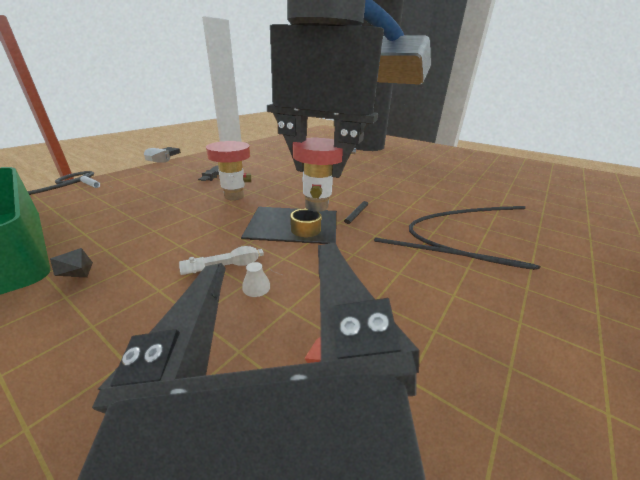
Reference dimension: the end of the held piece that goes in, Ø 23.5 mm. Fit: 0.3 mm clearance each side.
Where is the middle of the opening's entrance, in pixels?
(306, 215)
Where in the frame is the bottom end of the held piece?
(316, 206)
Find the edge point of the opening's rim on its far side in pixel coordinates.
(306, 209)
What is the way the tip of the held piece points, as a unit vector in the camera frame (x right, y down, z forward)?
[-0.04, 0.85, 0.53]
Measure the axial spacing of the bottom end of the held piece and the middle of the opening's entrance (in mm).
3 mm
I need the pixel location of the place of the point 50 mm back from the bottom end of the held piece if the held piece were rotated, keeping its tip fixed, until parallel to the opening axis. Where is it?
(317, 155)
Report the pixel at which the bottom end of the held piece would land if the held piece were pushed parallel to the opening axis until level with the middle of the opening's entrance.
(316, 209)
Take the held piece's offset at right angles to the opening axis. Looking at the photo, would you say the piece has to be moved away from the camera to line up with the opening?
No
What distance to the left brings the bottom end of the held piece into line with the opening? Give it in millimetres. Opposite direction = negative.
10
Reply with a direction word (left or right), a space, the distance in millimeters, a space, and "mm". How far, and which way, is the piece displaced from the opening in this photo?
right 10 mm
